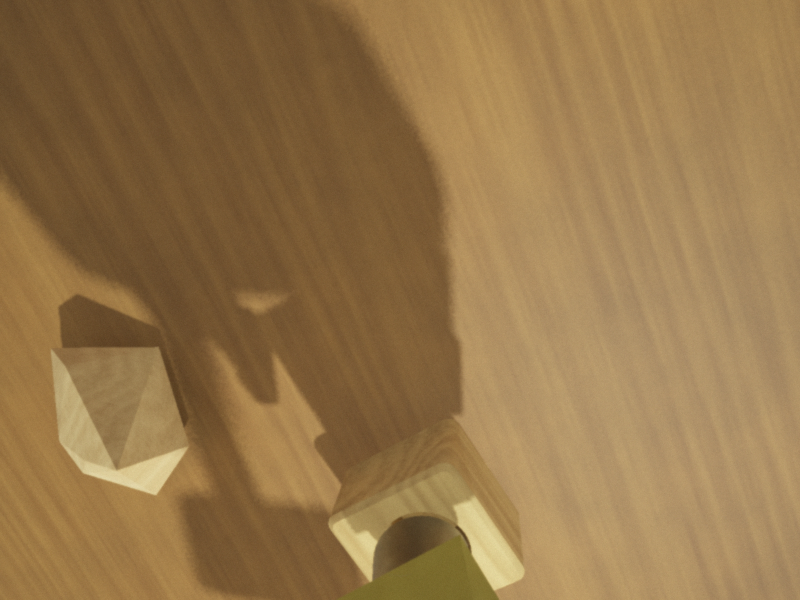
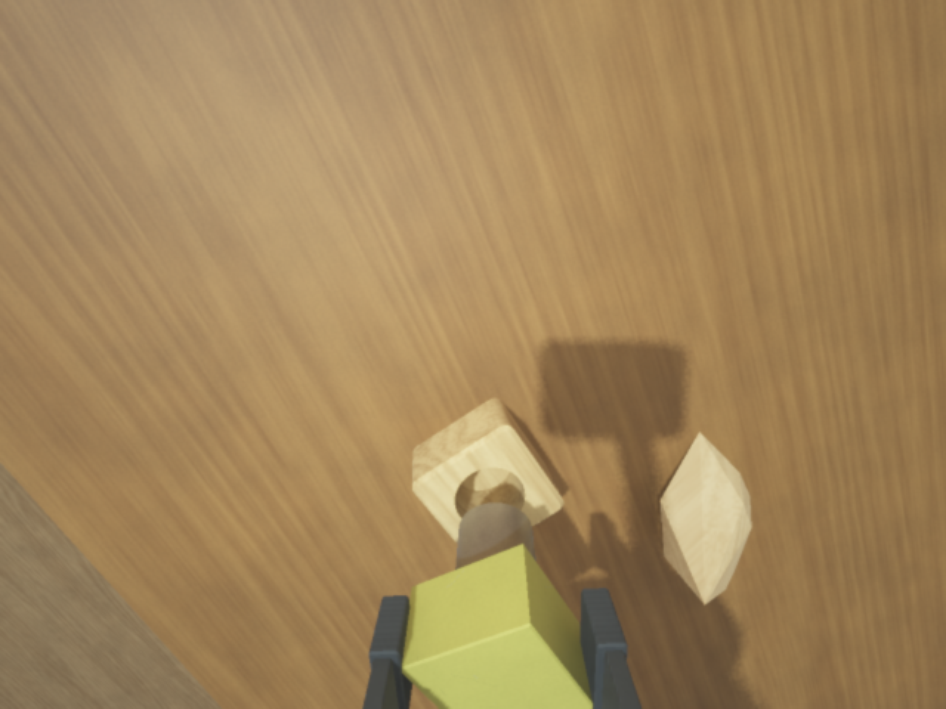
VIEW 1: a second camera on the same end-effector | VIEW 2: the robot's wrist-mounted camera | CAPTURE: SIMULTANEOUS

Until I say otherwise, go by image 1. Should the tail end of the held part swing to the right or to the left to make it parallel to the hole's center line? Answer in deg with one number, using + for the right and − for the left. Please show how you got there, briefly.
Tip at (421, 556)
10 mm back along its center line: (423, 580)
If it were straight, that would be at (417, 585)
The difference has a component of 5.1 px to the right
At about 4.06 px/mm, that's 5.1 / 4.06 = 1.3 mm
Its tail end leans asin(1.3 / 10) = 7° that way, so its tip points to the left
Answer: -7

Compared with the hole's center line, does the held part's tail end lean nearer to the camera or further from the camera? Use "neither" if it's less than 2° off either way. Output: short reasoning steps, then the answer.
If it were straight, the held part would be seen about 41° from end-on
It's seen about 33° from end-on
Its tail end leans 41 - 33 = 8° nearer to the camera, so its tip points further from the camera
Answer: Nearer

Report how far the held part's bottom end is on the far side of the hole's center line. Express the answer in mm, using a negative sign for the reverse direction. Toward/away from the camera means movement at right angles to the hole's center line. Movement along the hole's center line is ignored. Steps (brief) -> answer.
Image 1: tip at (421, 556), hole at (425, 550)
Image 2: tip at (495, 528), hole at (490, 498)
Let g be the gap along the axis, d the offset away from image 1's camera, and s the offset to the right in image 1
s ≈ -1.0 mm
In image 1 it looks 1.6 mm out along the axis: 0.65 g + 0.76 d = 1.6
In image 2 it looks 9.7 mm out along the axis: 0.59 g - 0.77 d - 0.25 s = 9.7
Solving: g = 8.9 mm, d = -5.5 mm
Answer: -5.5

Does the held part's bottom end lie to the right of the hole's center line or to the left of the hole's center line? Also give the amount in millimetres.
Left, 1.0 mm
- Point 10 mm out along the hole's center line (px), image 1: (422, 577)
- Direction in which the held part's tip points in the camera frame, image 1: [-0.02, -0.18, 0.98]
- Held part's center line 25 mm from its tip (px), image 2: (496, 592)
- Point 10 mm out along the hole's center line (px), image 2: (494, 516)
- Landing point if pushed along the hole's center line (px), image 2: (491, 511)
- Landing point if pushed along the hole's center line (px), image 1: (424, 534)

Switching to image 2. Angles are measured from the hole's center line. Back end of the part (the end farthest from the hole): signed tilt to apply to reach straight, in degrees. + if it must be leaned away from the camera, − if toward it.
-6°

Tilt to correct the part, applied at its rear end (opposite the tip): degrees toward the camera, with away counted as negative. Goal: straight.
6°
